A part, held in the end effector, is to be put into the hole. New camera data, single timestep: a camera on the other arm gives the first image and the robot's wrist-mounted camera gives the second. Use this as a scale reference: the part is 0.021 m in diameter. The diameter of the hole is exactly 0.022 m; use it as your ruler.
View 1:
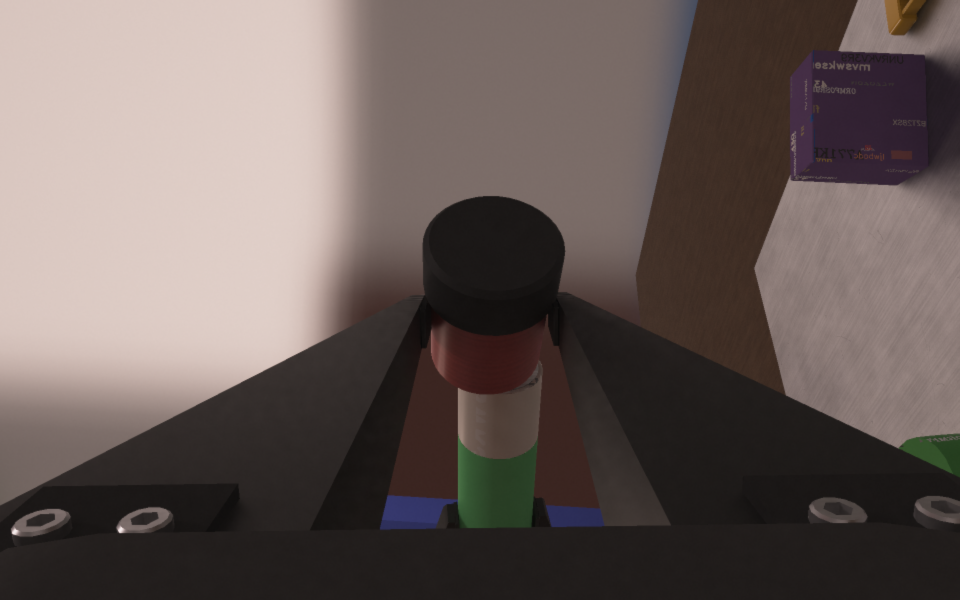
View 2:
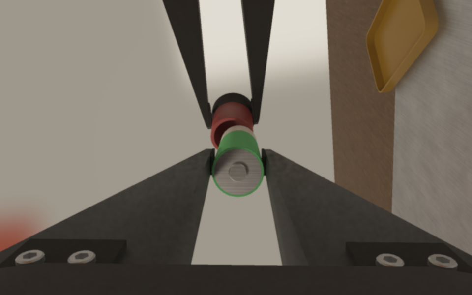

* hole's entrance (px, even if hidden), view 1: (485, 349)
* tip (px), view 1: (500, 366)
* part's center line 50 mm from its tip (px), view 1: (495, 509)
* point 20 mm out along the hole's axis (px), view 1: (481, 394)
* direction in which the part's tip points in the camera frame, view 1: [0.01, -0.85, -0.53]
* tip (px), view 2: (238, 143)
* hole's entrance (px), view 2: (232, 137)
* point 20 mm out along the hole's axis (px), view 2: (231, 153)
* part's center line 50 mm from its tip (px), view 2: (238, 161)
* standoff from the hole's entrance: 7.7 mm
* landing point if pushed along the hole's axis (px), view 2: (238, 137)
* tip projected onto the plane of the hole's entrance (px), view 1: (502, 348)
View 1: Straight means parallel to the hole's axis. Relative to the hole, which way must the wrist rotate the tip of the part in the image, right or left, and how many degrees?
Right, 3 degrees
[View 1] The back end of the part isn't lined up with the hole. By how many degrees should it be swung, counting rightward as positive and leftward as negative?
-3°
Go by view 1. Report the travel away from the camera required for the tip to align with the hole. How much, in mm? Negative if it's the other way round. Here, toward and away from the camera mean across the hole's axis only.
-0.9
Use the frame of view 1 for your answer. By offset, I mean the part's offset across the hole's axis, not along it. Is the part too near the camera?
No
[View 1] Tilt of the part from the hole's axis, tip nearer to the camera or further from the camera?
further
